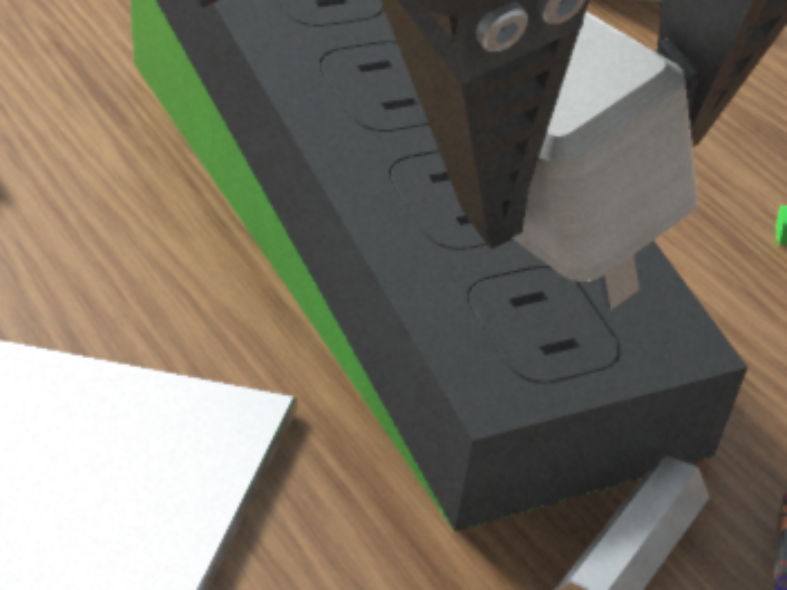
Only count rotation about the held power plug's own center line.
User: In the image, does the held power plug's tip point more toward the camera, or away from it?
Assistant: Away
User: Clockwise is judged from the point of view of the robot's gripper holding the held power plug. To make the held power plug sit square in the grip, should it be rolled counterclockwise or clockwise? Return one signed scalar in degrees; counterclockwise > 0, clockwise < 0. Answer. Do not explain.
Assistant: -6
